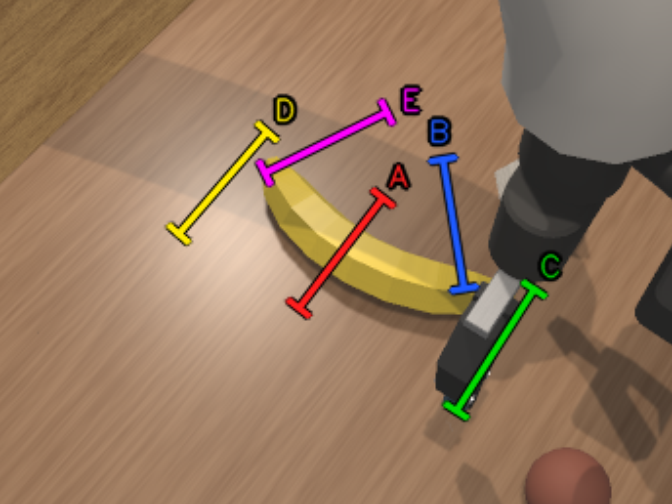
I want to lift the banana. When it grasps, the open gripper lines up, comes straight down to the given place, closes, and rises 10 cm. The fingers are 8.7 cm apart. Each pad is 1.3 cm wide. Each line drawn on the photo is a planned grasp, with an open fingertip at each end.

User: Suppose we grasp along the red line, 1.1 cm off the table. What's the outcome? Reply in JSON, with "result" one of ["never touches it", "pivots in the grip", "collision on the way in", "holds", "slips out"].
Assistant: {"result": "holds"}
